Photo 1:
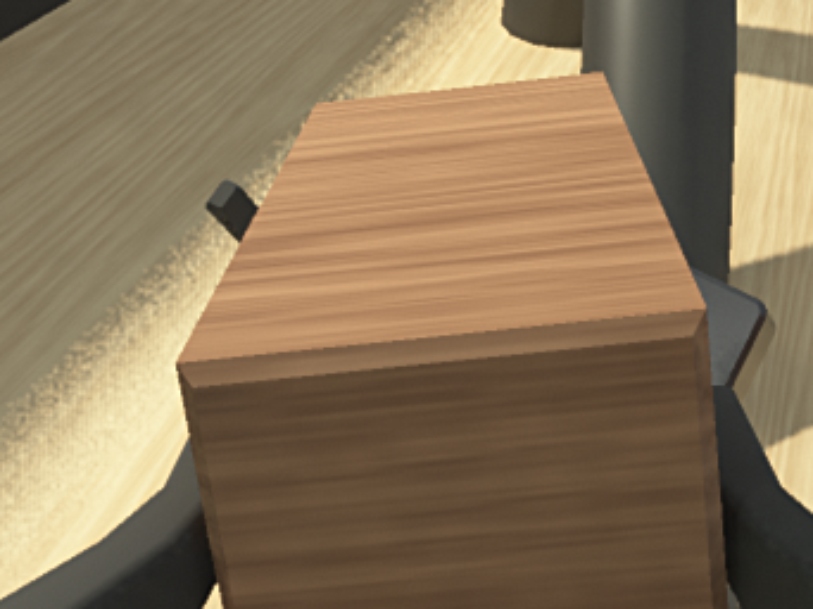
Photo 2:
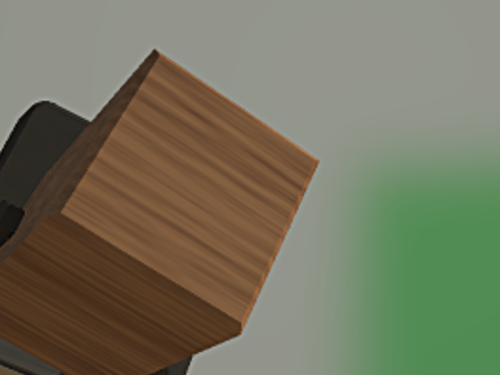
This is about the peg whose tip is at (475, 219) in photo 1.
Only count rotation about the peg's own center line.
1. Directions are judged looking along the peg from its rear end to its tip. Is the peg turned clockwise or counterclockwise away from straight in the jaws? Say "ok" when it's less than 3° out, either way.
counterclockwise

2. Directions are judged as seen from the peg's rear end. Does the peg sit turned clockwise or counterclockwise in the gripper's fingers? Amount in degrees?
6.6° counterclockwise

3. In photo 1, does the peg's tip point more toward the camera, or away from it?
away
